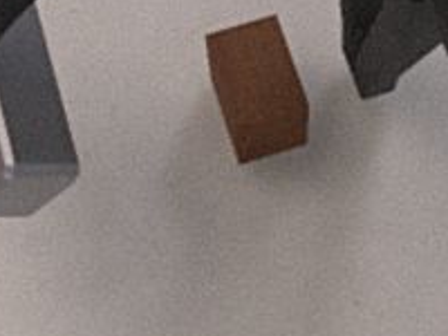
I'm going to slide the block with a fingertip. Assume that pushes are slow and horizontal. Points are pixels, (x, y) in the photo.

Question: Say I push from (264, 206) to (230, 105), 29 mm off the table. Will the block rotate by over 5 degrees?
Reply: Yes.

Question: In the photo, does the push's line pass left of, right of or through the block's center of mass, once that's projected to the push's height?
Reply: Left of it

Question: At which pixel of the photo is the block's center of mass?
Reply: (257, 91)

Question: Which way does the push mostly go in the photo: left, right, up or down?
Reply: up
